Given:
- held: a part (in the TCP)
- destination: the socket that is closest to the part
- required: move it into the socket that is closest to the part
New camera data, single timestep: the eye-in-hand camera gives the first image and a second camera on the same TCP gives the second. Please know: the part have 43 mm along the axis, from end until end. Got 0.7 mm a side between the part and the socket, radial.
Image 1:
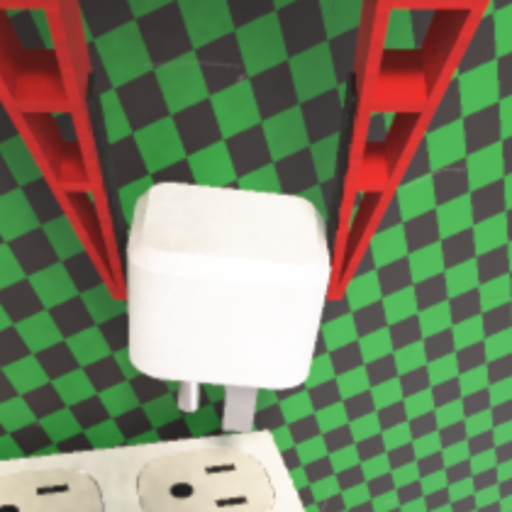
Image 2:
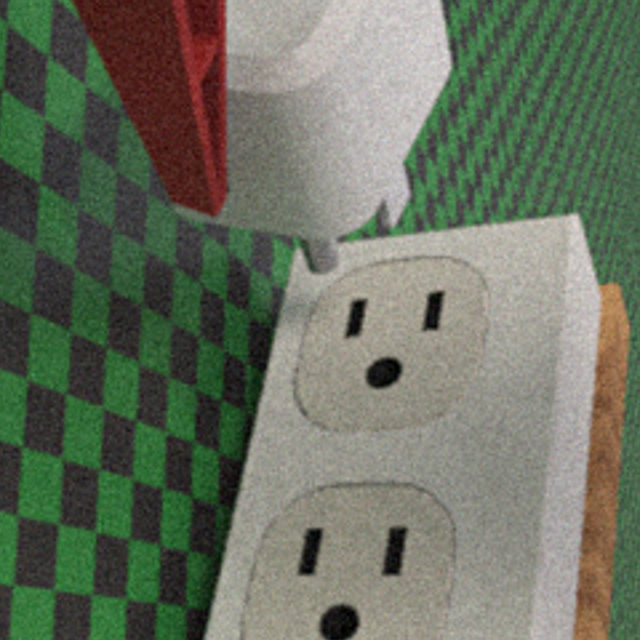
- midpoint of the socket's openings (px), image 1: (205, 487)
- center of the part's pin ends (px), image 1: (214, 408)
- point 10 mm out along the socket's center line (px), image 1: (205, 454)
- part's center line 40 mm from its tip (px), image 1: (230, 238)
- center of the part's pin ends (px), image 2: (341, 233)
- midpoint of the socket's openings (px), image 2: (389, 341)
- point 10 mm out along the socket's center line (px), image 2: (368, 301)
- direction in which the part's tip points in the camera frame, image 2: [0.24, 0.52, 0.82]
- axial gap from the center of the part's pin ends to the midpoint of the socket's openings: 22.6 mm
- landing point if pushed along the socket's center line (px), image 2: (391, 330)
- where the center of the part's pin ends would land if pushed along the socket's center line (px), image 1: (213, 486)

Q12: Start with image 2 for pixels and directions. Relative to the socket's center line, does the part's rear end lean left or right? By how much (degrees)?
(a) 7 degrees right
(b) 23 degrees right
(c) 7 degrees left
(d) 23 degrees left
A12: a

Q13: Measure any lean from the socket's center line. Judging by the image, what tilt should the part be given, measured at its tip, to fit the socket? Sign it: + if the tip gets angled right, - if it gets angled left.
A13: 7°

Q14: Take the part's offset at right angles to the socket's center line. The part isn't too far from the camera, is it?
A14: Yes, it is.

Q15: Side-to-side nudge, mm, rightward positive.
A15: -1.0 mm

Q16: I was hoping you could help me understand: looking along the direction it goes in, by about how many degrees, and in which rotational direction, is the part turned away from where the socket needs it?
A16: 14° clockwise

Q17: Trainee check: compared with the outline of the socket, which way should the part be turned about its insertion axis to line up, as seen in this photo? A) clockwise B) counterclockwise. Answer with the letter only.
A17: B

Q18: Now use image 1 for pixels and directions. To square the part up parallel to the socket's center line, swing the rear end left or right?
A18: left

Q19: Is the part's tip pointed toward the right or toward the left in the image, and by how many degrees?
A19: Toward the left, 4°

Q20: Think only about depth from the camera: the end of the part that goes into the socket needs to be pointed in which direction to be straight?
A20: Toward the camera

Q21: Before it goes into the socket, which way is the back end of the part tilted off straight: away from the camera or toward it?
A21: The back end is tilted 7° toward the camera.

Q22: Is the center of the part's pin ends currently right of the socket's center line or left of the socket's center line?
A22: right

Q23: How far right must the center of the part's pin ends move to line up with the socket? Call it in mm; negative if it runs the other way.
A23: -2.0
